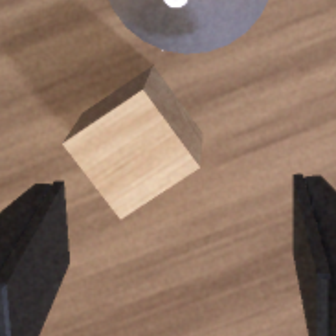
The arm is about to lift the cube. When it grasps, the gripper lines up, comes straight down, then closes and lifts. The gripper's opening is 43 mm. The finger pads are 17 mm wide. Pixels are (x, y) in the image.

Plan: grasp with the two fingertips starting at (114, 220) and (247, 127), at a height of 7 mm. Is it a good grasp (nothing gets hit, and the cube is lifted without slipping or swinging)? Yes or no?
Yes
